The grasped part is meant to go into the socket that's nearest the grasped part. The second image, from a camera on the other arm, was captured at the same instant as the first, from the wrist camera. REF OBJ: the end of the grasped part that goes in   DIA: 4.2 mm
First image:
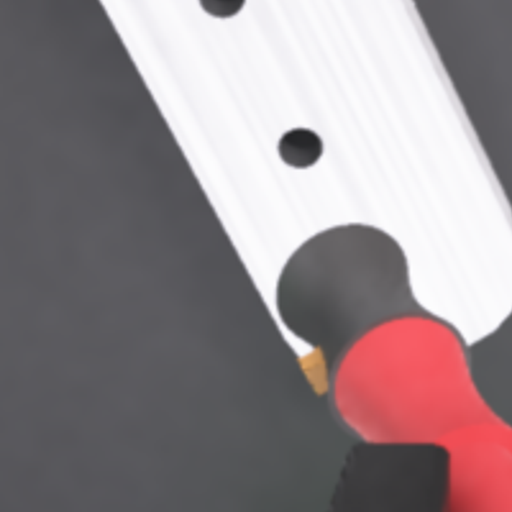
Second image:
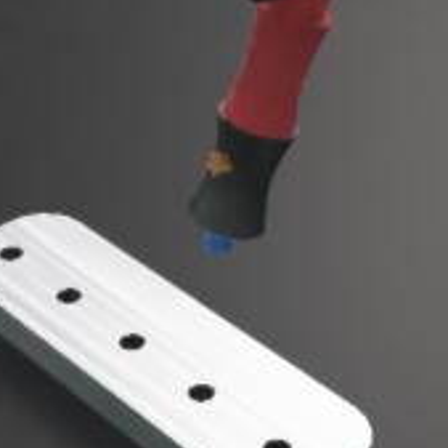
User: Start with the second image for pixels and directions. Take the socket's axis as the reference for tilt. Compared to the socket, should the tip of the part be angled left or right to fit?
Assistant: Right.
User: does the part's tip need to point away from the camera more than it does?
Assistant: yes
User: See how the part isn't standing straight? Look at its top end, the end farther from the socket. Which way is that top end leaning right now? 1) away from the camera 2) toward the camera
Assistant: 1
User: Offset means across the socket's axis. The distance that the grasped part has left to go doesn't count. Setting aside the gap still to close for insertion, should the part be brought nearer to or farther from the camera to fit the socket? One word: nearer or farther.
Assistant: nearer
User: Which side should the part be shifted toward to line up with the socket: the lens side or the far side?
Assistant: the lens side
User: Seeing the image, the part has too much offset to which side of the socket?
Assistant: The right
